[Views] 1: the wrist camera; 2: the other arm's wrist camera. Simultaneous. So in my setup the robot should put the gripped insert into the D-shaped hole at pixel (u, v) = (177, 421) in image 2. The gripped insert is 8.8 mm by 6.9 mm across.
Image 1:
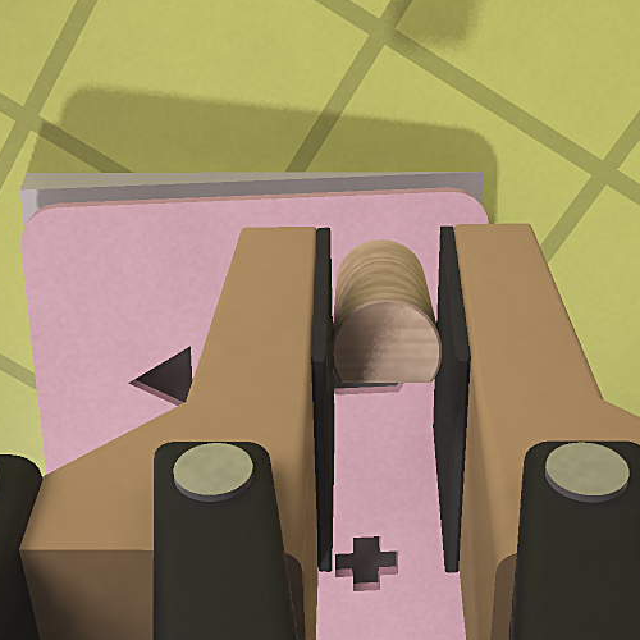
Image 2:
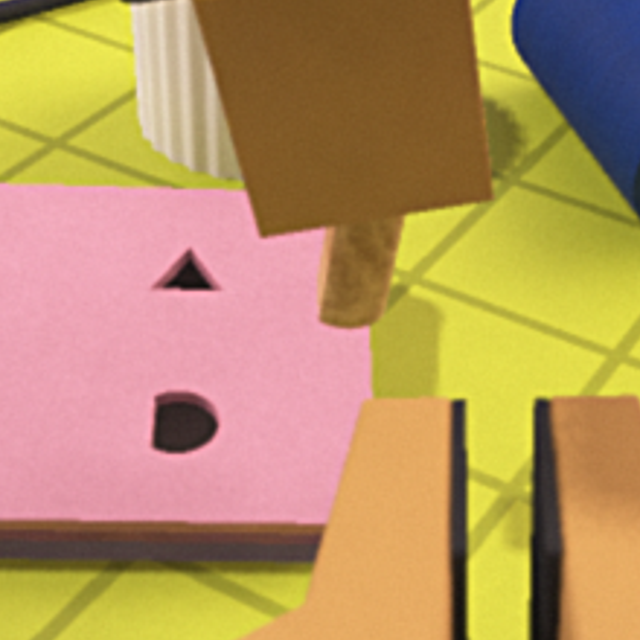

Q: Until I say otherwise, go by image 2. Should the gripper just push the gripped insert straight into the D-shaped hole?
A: No. Swing the gripped insert's back end 7 deg to the left and 6 deg nearer to the camera, pivoting on its leading end. Move the gripped insert 17.5 mm to the left. Then slide it straight in.
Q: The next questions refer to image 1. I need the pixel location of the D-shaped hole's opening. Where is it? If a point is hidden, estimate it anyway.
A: [367, 372]
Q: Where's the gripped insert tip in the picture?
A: [380, 282]
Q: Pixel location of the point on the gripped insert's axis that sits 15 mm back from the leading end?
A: [383, 321]
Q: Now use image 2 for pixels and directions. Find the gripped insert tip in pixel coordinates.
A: [341, 303]
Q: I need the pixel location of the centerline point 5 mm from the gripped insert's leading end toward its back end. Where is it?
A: [349, 262]
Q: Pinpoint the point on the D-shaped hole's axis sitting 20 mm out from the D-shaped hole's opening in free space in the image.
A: [166, 287]
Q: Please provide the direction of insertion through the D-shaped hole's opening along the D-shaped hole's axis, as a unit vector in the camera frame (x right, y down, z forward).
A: [-0.05, 0.59, 0.81]
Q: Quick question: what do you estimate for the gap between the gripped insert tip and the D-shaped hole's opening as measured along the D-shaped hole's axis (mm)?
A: 17.6
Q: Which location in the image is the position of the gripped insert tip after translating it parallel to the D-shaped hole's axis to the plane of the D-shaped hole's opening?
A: [335, 418]
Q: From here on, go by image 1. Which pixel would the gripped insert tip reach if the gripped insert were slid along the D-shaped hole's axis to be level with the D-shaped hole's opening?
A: [360, 231]
